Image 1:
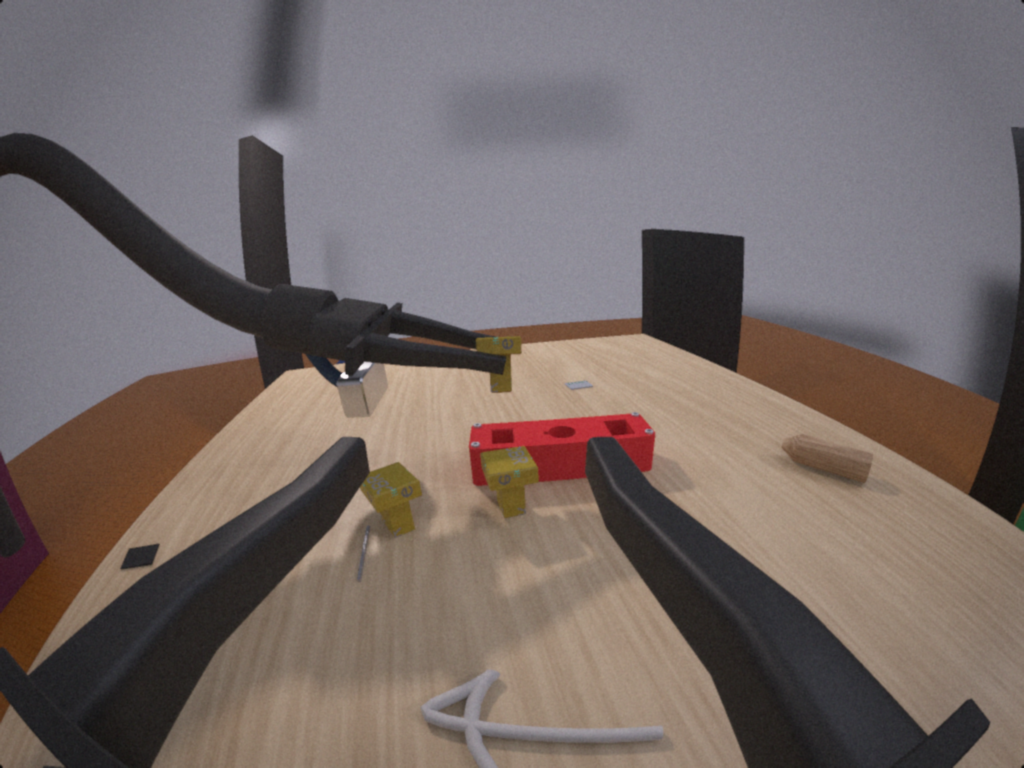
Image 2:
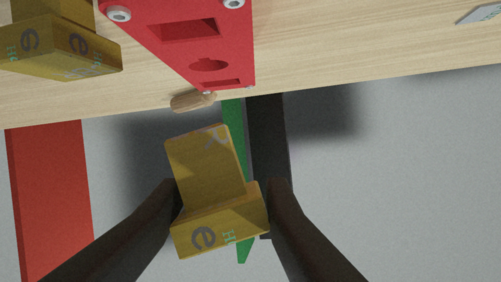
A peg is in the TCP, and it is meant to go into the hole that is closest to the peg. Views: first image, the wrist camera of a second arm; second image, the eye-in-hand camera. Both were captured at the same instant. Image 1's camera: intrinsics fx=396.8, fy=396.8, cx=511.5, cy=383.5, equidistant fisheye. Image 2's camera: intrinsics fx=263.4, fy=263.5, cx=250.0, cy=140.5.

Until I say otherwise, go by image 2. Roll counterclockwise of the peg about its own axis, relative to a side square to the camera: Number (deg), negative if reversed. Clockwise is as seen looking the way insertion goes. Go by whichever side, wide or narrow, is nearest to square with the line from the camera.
10
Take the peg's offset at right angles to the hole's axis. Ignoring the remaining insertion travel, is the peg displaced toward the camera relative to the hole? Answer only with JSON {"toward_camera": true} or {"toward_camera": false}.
{"toward_camera": false}
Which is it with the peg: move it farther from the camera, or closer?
Move it closer to the camera, 2 mm.
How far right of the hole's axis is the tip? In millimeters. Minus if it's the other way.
0
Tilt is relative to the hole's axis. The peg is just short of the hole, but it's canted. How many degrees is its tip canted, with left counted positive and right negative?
+12°
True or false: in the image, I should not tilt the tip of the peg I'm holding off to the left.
True
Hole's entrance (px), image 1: [502, 435]
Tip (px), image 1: [501, 390]
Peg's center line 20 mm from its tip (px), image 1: [500, 365]
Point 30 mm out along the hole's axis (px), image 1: [500, 401]
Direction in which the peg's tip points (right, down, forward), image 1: [0.04, 0.99, 0.11]
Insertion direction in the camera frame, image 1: [0.05, 0.95, 0.32]
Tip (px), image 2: [197, 131]
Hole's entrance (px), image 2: [185, 32]
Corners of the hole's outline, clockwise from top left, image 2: [144, 26], [213, 18], [220, 37], [162, 44]
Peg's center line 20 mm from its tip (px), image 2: [212, 178]
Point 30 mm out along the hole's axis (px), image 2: [193, 109]
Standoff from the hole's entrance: 39 mm
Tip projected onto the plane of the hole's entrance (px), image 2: [186, 34]
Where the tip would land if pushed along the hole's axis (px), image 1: [504, 435]
